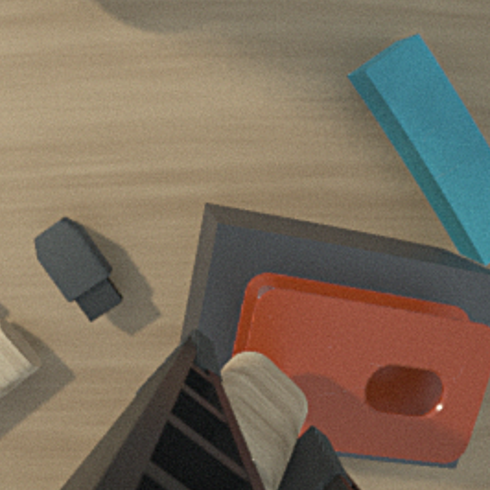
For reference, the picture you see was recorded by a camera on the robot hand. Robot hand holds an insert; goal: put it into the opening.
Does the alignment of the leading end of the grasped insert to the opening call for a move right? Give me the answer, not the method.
Yes

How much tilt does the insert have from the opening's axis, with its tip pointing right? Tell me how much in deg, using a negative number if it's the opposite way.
+19

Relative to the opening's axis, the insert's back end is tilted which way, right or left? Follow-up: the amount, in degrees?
Left, 19 degrees

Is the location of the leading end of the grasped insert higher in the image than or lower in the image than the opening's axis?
Higher

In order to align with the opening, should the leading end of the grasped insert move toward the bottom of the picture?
Yes

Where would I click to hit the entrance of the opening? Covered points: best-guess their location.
(406, 392)

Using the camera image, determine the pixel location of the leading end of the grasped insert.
(265, 392)

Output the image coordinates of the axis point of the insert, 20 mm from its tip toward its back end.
(246, 423)

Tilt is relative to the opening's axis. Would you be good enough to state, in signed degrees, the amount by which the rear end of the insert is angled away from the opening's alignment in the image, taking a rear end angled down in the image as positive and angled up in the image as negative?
-3°

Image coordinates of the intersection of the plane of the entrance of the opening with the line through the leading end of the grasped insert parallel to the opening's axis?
(257, 372)

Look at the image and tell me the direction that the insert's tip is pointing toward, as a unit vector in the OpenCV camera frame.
[0.32, -0.17, 0.93]

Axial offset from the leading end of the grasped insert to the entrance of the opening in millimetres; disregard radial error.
13.7 mm

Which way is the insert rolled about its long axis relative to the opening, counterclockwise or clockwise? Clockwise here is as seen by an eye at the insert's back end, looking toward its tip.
Clockwise
